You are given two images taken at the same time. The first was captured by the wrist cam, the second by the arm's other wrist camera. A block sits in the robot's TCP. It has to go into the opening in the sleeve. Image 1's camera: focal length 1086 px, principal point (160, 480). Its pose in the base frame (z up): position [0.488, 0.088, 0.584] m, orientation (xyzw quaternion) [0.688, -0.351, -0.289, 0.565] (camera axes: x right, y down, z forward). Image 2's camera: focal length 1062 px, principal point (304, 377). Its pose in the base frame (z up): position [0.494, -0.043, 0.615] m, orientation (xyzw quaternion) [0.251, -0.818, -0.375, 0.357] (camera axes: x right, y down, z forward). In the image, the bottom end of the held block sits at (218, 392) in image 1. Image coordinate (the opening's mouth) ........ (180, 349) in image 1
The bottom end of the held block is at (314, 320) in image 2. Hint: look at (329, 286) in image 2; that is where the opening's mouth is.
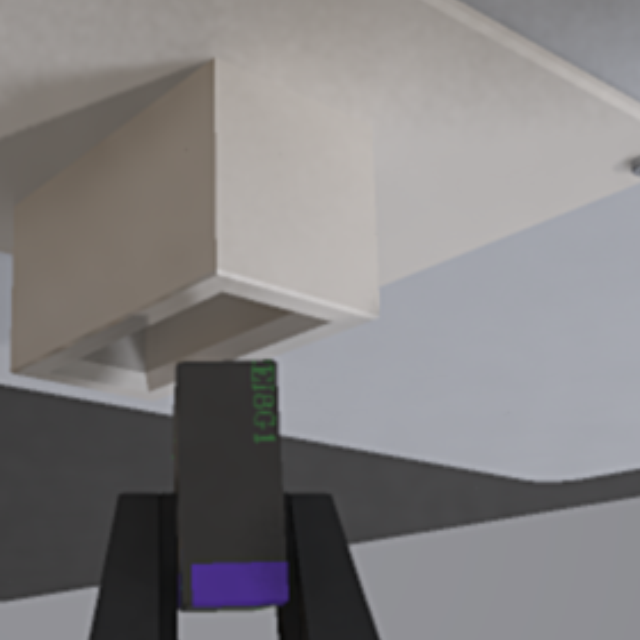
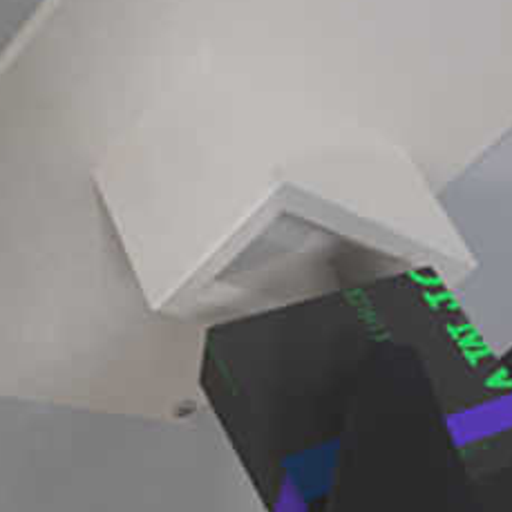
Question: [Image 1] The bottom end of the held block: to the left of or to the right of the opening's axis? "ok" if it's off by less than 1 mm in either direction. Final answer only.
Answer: Right
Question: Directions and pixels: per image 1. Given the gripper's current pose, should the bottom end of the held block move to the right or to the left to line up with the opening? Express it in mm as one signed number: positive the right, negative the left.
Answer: -4.6
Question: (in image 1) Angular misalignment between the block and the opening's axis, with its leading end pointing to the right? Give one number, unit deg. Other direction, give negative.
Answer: -1.6
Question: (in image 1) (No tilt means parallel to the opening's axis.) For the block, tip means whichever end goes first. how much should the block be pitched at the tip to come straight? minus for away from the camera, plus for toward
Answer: -3.2°
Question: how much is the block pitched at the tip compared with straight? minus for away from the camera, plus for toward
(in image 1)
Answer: +3.2°
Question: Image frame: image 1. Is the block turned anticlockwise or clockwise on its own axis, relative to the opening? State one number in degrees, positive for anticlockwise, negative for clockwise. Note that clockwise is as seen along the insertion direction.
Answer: 35.9
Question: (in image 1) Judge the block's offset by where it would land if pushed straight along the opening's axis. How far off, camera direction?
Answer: 6.3 mm too close to the camera.
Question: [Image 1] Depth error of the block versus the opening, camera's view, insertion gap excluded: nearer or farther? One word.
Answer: nearer
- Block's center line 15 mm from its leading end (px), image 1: (222, 518)
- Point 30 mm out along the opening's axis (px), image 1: (180, 587)
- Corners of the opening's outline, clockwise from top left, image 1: (68, 371), (224, 300), (308, 323), (145, 387)
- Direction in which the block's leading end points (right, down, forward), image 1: [-0.03, -0.99, 0.14]
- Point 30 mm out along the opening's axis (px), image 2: (430, 473)
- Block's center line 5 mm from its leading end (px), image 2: (333, 350)
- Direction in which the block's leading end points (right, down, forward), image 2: [-0.45, -0.76, 0.47]
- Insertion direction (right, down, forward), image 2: [-0.40, -0.79, 0.46]
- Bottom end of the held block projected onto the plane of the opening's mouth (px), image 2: (291, 275)
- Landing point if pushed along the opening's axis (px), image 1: (217, 332)
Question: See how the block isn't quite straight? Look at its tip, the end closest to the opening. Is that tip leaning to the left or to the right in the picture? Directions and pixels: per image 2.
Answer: Left
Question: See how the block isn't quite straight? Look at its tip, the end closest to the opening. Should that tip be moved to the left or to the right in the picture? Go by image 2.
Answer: Right
